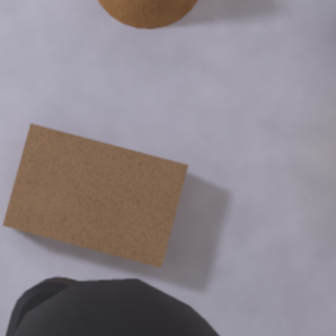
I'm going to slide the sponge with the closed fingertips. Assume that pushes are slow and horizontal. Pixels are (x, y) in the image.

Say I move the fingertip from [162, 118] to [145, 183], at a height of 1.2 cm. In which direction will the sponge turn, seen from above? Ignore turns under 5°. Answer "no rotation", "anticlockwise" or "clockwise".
clockwise
